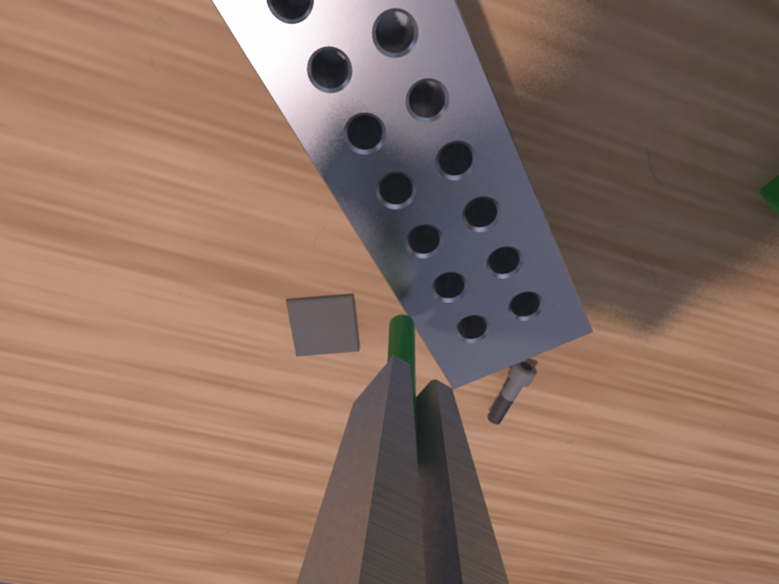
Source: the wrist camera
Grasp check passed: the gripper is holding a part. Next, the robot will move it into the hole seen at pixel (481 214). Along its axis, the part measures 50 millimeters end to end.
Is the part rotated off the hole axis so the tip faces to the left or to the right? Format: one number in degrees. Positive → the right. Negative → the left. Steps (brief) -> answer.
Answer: Tip at (402, 325)
10 mm back along its center line: (401, 345)
If it were straight, that would be at (404, 346)
The difference has a component of 2.2 px to the left
At about 3.58 px/mm, that's 2.2 / 3.58 = 0.6 mm
Its back end leans asin(0.6 / 10) = 3° that way, so its tip points to the right
Answer: 3
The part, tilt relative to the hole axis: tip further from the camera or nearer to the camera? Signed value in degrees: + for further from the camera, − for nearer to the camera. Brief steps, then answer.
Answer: Tip at (402, 325)
10 mm back along its center line: (401, 345)
If it were straight, that would be at (404, 346)
The difference has a component of 2.1 px nearer to the camera
At about 2.85 px/mm, that's 2.1 / 2.85 = 0.7 mm
Its back end leans asin(0.7 / 10) = 4° that way, so its tip points further from the camera
Answer: 4
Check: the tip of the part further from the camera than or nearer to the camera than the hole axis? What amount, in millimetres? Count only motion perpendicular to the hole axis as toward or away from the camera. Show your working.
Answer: Tip at (402, 325), hole at (481, 214)
Gap along the axis ≈ 9.0 mm
Pushed straight in, it lands at (400, 308)
Its miss has a component of 72.3 px further from the camera
Scale that way ≈ 2.93 px/mm
Offset = 72.3 / 2.93 = 24.7 mm
Answer: Further, 24.7 mm
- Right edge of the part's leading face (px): (414, 323)
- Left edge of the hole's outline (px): (465, 218)
